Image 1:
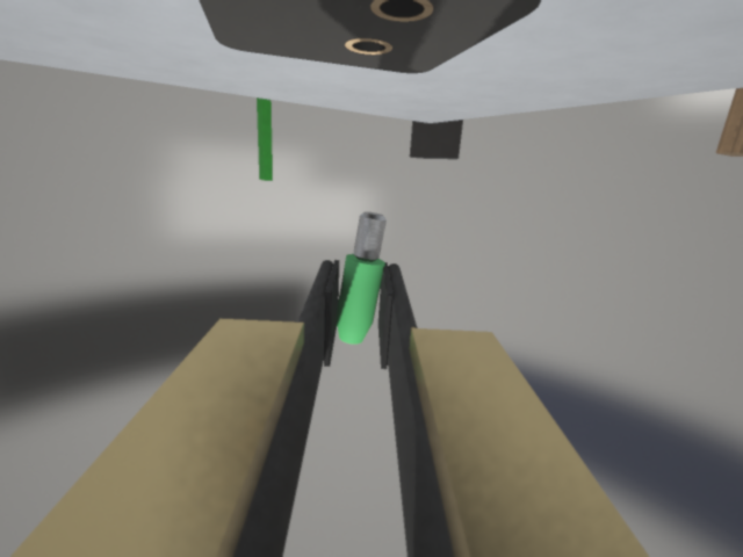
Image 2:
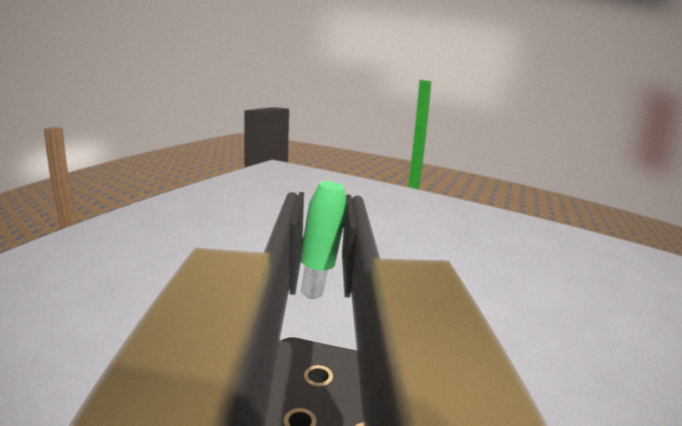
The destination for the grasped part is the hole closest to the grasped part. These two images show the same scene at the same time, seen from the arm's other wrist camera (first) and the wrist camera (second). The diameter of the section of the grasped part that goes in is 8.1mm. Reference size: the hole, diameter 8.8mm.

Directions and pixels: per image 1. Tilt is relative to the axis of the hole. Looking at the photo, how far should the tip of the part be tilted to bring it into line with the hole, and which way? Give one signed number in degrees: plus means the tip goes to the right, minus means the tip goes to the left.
-7°

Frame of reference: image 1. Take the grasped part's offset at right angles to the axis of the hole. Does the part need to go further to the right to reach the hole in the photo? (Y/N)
N

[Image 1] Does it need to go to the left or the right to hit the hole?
left
